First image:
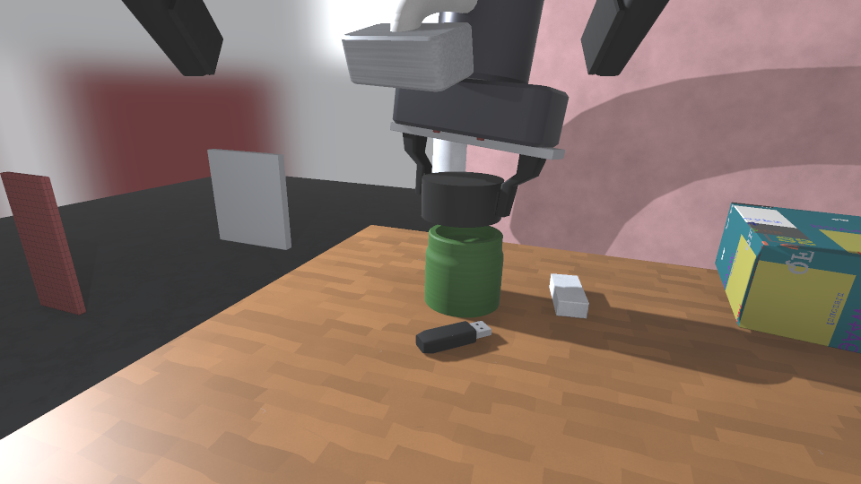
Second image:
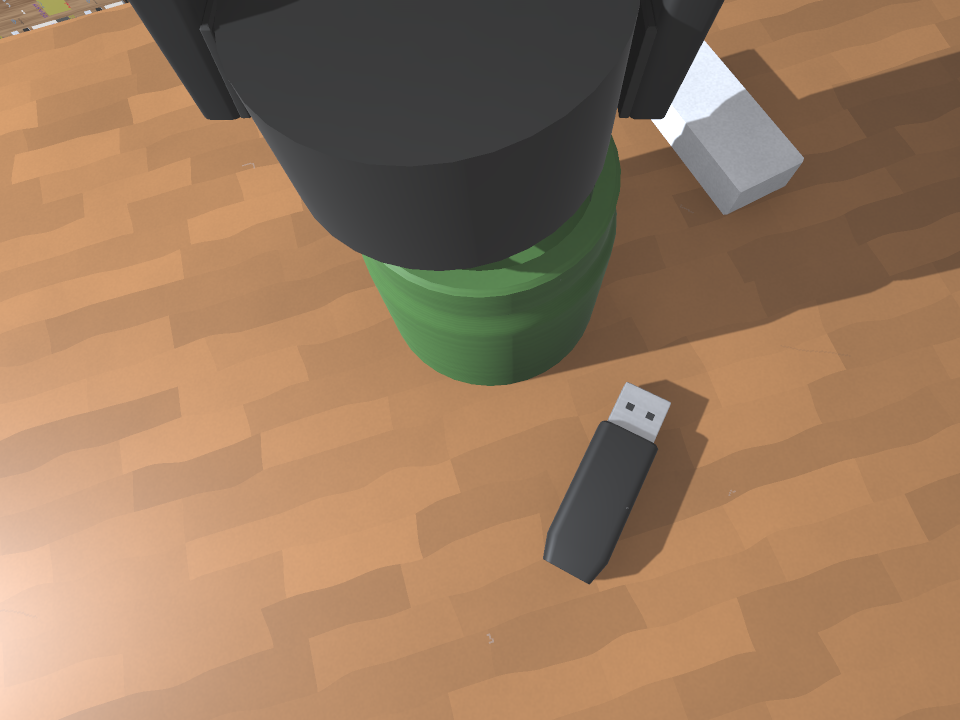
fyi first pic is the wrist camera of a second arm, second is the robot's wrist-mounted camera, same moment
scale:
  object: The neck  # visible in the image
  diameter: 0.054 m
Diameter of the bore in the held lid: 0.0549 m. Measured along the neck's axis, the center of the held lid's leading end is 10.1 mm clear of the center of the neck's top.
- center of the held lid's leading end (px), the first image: [461, 216]
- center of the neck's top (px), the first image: [465, 231]
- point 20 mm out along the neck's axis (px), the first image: [467, 204]
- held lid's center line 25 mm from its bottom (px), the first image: [462, 182]
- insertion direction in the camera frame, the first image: [-0.03, 0.95, 0.33]
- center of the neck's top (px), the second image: [481, 168]
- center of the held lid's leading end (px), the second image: [446, 126]
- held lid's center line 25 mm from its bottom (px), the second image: [426, 4]
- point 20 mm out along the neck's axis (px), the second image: [475, 93]
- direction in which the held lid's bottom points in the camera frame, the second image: [0.07, 0.32, 0.94]
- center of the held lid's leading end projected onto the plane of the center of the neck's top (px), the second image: [452, 162]
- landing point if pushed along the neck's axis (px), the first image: [460, 229]

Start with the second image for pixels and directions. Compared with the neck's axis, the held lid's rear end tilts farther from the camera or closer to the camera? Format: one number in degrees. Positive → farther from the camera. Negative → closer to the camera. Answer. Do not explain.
0

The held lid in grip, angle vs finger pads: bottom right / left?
right

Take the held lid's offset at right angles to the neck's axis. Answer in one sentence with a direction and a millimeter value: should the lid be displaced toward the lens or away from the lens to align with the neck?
It should be displaced 2.4 mm toward the lens.

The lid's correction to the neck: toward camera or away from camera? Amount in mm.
Toward camera, 2.4 mm.

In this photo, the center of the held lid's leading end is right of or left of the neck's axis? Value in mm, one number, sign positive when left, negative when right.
5.6

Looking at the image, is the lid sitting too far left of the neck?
Yes
